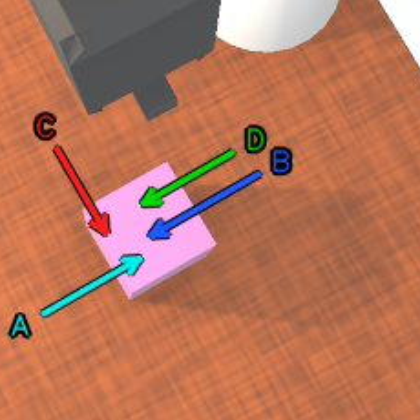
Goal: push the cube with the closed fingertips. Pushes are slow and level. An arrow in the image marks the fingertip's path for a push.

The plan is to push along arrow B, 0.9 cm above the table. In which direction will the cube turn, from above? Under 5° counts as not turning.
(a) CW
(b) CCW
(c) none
c
